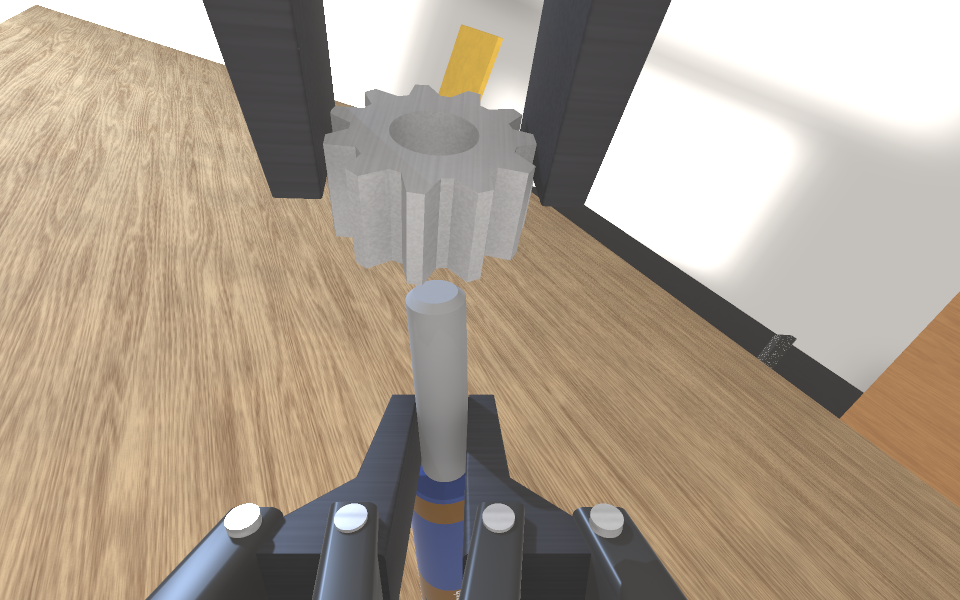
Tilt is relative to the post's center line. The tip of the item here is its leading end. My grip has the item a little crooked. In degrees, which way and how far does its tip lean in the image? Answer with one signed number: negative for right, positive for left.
5°
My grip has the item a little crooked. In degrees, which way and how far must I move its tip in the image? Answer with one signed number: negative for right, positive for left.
-5°
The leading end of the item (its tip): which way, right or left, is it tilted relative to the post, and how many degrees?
Left, 5°
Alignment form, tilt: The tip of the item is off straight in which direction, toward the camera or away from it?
The tip is off straight by 15° away from the camera.
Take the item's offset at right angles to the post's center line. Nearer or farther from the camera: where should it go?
farther
